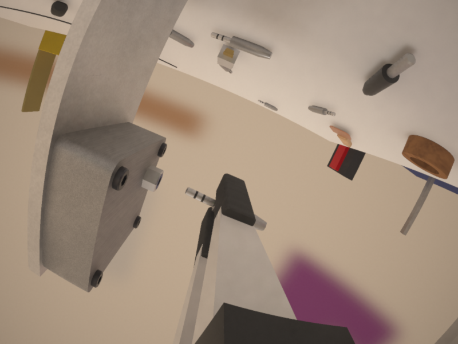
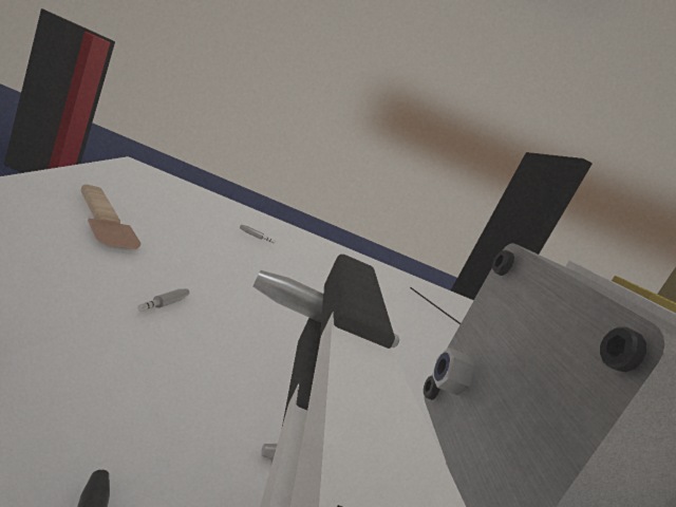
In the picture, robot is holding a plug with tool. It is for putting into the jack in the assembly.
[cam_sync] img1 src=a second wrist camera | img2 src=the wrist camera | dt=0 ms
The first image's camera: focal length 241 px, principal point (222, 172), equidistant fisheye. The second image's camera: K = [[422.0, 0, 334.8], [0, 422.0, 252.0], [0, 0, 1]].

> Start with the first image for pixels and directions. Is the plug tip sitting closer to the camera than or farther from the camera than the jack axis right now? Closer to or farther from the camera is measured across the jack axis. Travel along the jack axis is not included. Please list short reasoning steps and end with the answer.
The first image: tip at (186, 190), jack at (159, 181)
The second image: tip at (397, 342), jack at (441, 366)
Let g be the gap along the axis, d the offset away from the first image's camera, and s the offset downward in the first image
s ≈ -1.2 mm
In the first image it looks 12.2 mm out along the axis: 0.99 g + 0.13 d = 12.2
In the second image it looks -1.4 mm across the axis (down is positive): -0.69 d - 0.72 s = -1.4
Solving: g = 11.9 mm, d = 3.3 mm
=> farther
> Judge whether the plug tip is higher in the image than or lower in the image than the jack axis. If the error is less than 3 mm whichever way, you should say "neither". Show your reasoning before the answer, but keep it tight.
Tip at (186, 190), jack at (159, 181)
Gap along the axis ≈ 11.9 mm
Pushed straight in, it lands at (161, 179)
Its miss has a component of 2.8 px up in the image
Scale that way ≈ 2.33 px/mm
Offset = 2.8 / 2.33 = 1.2 mm
=> neither
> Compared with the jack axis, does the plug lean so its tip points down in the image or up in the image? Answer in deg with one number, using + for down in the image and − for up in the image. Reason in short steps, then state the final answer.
Tip at (186, 190)
30 mm back along its center line: (246, 218)
If it were straight, that would be at (248, 216)
The difference has a component of 3.0 px down in the image
At about 2.22 px/mm, that's 3.0 / 2.22 = 1.4 mm
Its tail end leans asin(1.4 / 30) = 3° that way, so its tip points up in the image
=> -3
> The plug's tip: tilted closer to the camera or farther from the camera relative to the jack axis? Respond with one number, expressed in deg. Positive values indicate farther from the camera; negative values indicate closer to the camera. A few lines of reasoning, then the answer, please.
Tip at (186, 190)
30 mm back along its center line: (246, 218)
If it were straight, that would be at (248, 216)
The difference has a component of 0.1 px farther from the camera
At about 0.58 px/mm, that's 0.1 / 0.58 = 0.2 mm
Its tail end leans asin(0.2 / 30) = 0° that way
=> 0
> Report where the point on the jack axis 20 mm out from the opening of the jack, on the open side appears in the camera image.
(202, 200)
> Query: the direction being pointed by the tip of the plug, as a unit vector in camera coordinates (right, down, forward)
[-0.89, -0.44, -0.10]
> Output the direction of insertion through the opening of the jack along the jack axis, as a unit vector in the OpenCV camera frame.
[-0.91, -0.40, -0.10]
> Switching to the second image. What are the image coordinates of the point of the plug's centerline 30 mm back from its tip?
(290, 293)
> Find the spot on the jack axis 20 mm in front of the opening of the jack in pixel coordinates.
(369, 337)
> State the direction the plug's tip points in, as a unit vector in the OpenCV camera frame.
[0.89, 0.43, 0.13]
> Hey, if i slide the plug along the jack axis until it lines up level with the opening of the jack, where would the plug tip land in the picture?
(438, 359)
